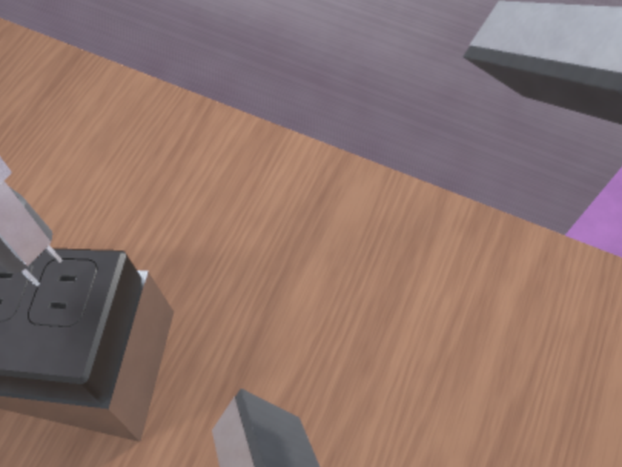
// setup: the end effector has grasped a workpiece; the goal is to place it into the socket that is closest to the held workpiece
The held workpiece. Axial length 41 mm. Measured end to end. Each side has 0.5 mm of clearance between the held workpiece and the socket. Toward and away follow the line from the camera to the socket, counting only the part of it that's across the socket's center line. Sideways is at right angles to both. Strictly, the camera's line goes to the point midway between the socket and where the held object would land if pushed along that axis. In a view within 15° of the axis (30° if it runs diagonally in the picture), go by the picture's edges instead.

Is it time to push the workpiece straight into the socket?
No. Swing the workpiece's back end 2° right and 4° closer to the camera, pivoting on its tip. Turn it 31° counterclockwise, as seen from its back end. Shift the workpiece 1 mm closer to the camera. Then guide it straight in.
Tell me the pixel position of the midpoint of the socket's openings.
(62, 291)
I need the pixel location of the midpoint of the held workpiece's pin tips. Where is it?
(46, 270)
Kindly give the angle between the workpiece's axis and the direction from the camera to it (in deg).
46
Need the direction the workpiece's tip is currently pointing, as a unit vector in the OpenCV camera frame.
[0.38, 0.58, 0.73]
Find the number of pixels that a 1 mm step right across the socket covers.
2.5
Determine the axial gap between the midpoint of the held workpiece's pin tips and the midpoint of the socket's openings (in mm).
15
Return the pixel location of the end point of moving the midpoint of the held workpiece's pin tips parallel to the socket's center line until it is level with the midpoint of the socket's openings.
(61, 289)
